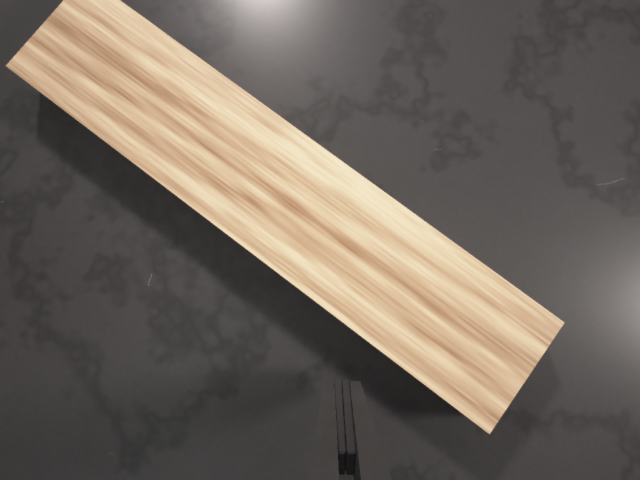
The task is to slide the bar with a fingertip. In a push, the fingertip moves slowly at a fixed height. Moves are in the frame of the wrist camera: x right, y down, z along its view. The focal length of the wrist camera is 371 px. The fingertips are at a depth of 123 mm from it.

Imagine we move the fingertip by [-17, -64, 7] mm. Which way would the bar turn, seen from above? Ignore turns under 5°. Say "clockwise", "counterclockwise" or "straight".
counterclockwise
